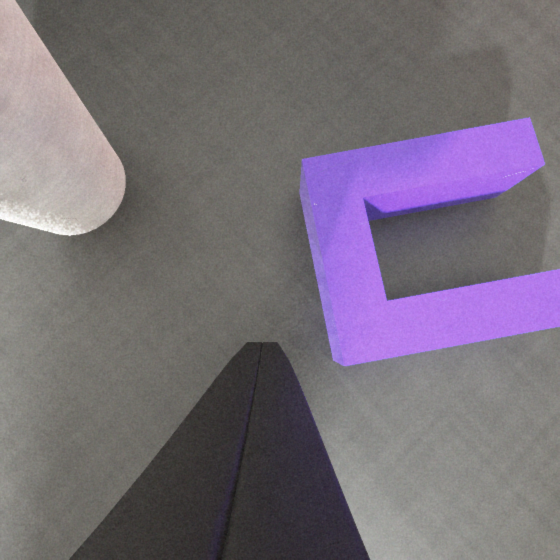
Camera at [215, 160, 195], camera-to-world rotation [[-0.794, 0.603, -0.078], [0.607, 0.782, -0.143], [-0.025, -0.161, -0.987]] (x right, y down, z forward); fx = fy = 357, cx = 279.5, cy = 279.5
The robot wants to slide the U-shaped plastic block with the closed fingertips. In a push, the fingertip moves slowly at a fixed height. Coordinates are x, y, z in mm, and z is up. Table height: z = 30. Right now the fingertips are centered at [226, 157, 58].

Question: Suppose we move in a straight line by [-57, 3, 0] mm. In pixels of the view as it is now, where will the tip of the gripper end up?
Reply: [383, 264]

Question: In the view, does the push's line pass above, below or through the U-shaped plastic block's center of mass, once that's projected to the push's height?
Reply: Through it

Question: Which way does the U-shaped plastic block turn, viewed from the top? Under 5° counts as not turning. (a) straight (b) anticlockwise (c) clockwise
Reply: a
